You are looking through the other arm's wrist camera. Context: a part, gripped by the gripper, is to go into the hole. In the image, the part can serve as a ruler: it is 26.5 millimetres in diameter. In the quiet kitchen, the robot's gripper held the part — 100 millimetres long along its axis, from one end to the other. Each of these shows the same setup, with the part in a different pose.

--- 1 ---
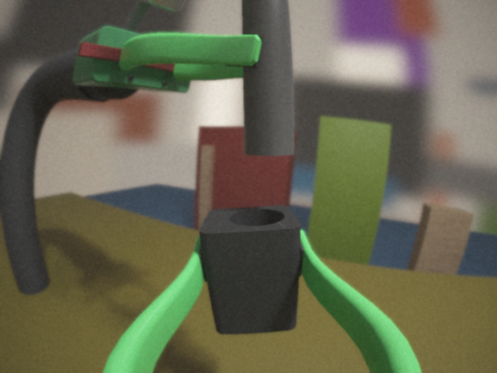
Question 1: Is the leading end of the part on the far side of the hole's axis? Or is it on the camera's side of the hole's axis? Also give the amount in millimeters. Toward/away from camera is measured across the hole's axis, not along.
far side, 16 mm
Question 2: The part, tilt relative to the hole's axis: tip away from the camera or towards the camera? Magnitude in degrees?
away, 2°
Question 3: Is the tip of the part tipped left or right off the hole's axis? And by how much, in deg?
left, 2°
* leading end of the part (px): [269, 153]
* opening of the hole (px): [257, 216]
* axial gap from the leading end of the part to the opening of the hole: 29 mm

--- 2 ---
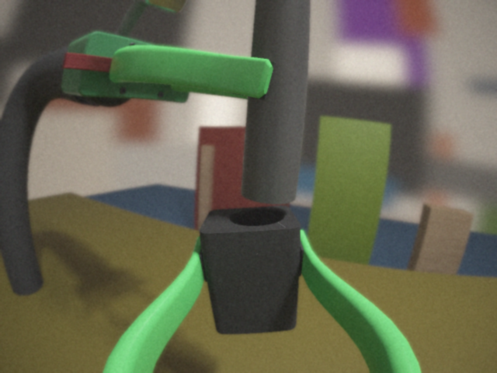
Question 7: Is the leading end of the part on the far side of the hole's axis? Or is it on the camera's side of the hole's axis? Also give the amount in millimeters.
far side, 2 mm
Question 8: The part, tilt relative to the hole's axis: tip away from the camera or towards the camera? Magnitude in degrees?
away, 5°
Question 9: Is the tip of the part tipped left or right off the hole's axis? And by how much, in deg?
left, 8°
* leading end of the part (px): [268, 194]
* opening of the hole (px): [257, 216]
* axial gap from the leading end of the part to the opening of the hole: 10 mm

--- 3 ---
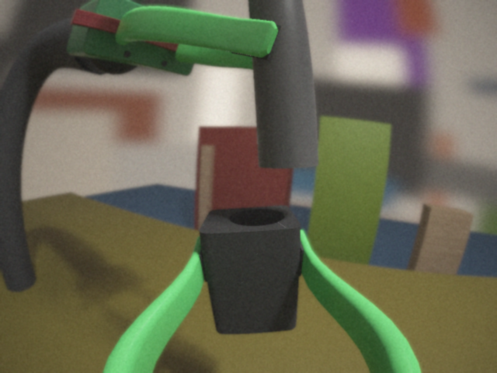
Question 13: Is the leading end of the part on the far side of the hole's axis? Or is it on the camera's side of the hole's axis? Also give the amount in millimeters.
camera's side, 4 mm
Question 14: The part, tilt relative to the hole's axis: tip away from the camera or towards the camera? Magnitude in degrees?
0°
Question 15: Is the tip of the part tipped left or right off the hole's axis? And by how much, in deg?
0°
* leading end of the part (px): [288, 165]
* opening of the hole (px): [257, 216]
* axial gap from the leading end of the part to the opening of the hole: 24 mm

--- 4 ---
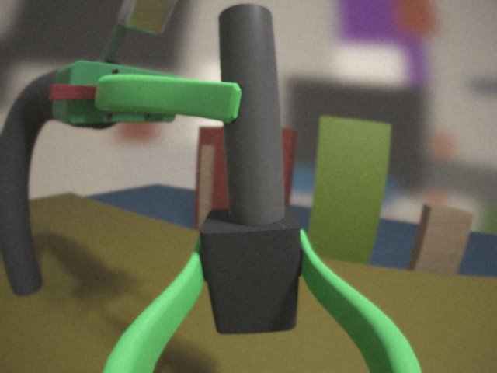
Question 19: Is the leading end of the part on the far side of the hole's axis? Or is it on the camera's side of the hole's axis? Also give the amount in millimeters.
0 mm
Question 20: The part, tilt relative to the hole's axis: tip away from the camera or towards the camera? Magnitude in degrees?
0°
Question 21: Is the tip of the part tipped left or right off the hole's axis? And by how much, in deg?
0°
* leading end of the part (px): [256, 216]
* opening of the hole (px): [257, 216]
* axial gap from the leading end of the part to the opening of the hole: 0 mm

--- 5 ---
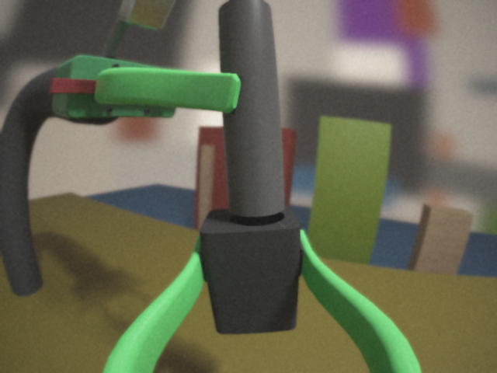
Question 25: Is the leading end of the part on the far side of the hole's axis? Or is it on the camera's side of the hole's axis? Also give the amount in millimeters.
0 mm
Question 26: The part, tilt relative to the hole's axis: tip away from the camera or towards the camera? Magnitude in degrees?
0°
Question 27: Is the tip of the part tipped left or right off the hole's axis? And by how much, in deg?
0°
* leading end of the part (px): [256, 208]
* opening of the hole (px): [257, 216]
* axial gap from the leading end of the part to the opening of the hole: 4 mm

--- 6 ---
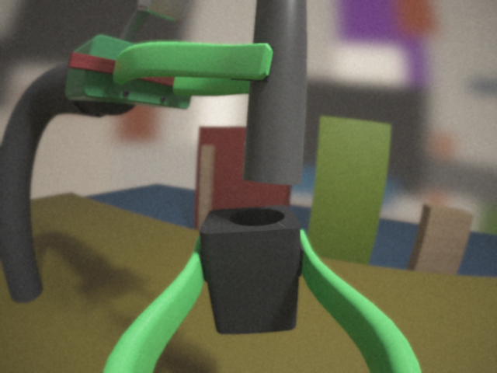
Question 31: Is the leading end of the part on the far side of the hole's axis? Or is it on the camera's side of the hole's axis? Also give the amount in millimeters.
camera's side, 3 mm
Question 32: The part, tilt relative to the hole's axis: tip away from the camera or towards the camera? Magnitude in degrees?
towards, 4°
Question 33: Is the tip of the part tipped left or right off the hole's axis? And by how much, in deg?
left, 7°
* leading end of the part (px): [271, 181]
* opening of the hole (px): [257, 216]
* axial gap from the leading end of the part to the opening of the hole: 17 mm
